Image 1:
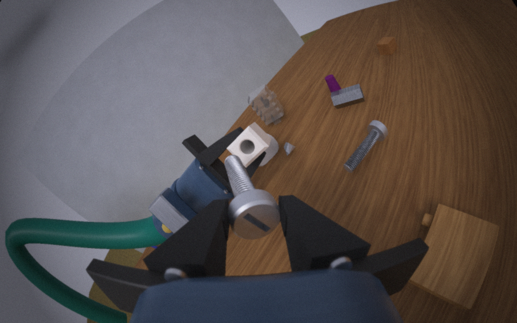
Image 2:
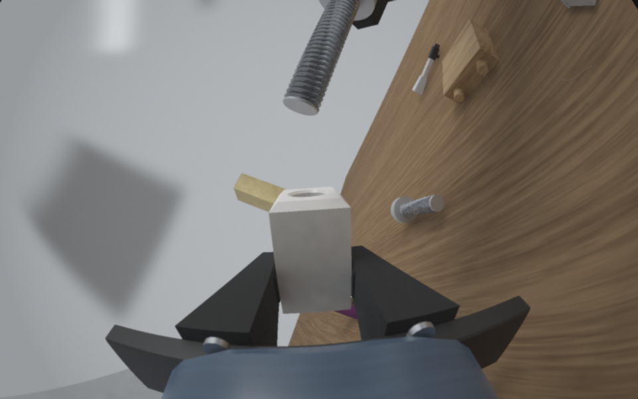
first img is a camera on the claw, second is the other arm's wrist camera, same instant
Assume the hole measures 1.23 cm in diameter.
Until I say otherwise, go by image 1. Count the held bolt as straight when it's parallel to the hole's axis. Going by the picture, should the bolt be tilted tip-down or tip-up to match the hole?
tip-down
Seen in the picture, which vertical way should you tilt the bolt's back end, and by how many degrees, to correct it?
Up, 8°
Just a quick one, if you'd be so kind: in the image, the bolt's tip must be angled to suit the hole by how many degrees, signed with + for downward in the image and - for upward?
+8°
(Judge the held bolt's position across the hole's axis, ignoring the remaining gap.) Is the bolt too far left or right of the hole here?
left
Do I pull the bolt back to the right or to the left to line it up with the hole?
right
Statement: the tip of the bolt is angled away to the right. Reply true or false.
false
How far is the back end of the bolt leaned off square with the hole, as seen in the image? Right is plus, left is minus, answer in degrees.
23°
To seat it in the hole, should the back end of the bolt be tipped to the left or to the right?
left
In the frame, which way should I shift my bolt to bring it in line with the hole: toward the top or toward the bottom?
top
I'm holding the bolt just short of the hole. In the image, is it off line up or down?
down
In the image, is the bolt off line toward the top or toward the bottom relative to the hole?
Toward the bottom
